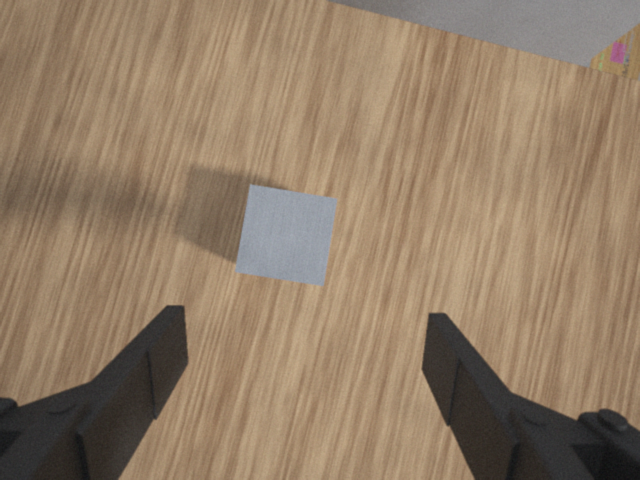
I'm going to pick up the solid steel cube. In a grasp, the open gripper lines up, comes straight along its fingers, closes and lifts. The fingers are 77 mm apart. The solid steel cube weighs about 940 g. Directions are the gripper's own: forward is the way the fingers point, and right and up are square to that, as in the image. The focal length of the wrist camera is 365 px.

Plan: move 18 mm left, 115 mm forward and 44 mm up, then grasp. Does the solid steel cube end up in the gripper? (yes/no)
no

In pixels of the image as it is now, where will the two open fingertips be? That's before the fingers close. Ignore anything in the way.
(217, 165) and (347, 170)

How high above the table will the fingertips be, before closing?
38 mm
